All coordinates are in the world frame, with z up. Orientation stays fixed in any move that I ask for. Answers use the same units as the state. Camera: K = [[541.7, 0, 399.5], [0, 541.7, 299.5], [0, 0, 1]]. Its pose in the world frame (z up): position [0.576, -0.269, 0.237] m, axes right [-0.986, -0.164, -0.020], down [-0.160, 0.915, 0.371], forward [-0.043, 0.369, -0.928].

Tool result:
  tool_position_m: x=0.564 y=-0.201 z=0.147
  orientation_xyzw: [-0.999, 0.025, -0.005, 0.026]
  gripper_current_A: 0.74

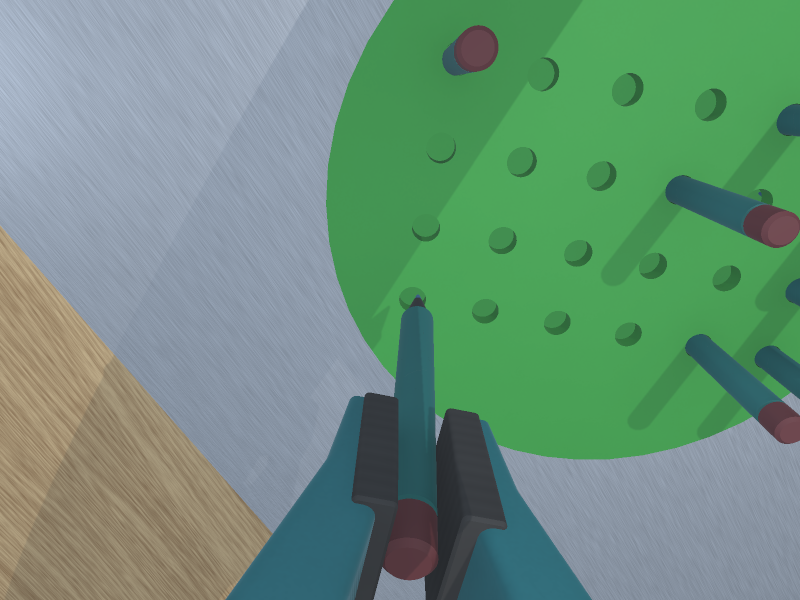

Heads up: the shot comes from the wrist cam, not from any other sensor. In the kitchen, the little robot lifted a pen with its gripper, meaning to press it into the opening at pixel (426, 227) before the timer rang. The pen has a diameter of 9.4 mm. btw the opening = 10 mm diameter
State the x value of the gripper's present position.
0.564 m

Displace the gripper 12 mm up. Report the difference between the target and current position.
x=0.000 y=0.000 z=0.012
